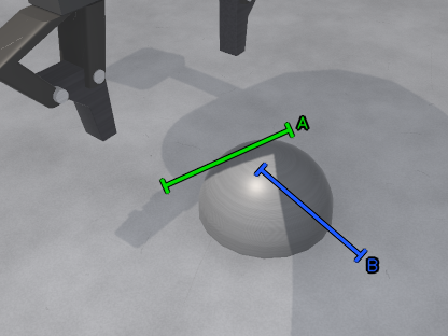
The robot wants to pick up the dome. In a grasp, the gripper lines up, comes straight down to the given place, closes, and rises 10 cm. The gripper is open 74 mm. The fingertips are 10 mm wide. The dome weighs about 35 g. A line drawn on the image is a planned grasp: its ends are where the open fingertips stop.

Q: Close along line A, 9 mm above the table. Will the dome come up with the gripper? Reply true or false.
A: false
